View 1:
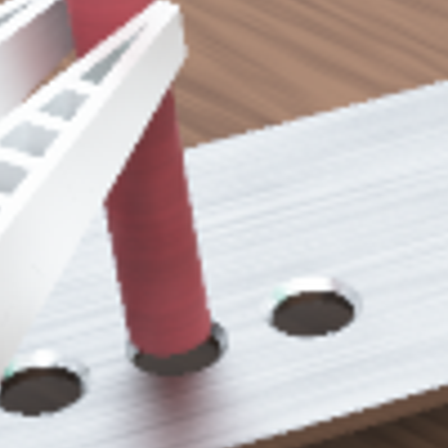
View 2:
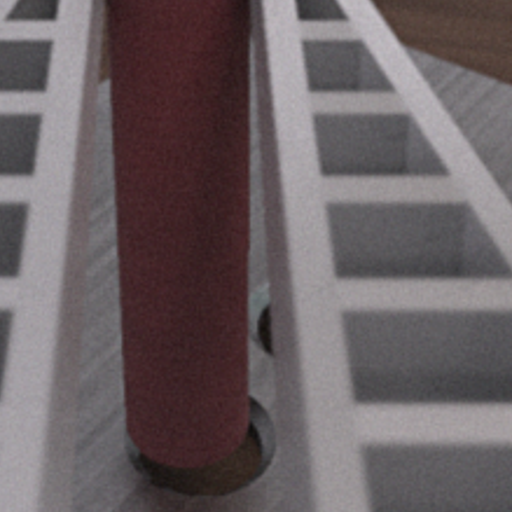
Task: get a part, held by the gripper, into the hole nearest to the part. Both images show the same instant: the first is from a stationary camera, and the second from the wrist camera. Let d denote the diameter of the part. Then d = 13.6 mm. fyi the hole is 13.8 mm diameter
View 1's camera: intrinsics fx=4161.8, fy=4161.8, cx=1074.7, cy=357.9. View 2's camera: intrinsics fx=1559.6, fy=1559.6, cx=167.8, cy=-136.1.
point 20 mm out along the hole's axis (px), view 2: (201, 295)
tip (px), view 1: (169, 329)
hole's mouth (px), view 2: (200, 436)
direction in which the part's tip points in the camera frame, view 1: [0.00, 0.78, 0.63]
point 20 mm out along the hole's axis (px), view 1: (164, 245)
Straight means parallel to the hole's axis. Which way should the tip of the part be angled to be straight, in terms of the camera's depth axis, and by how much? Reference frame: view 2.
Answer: Toward the camera, 2°
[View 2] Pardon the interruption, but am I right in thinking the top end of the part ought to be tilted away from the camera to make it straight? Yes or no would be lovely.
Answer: Yes
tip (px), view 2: (186, 417)
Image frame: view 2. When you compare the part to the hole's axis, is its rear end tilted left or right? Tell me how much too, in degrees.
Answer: left, 1°
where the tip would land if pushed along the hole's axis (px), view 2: (186, 433)
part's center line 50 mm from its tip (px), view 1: (125, 77)
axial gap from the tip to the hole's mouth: 2.3 mm
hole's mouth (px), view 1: (177, 344)
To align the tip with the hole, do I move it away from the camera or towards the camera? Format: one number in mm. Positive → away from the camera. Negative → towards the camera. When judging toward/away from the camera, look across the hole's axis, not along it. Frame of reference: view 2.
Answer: -0.5
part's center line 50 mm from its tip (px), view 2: (179, 39)
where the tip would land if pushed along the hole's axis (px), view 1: (171, 340)
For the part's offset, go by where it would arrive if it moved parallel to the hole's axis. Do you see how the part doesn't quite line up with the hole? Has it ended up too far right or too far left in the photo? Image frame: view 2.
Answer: It's ended up too far left.
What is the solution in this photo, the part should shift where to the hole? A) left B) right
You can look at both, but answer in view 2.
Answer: B
